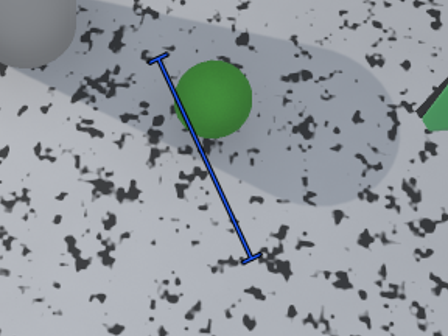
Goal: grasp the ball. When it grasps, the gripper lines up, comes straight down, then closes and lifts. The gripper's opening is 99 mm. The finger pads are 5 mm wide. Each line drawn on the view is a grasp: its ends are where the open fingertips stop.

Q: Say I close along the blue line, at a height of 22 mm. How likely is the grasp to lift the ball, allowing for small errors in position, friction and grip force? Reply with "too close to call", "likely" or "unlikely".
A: unlikely
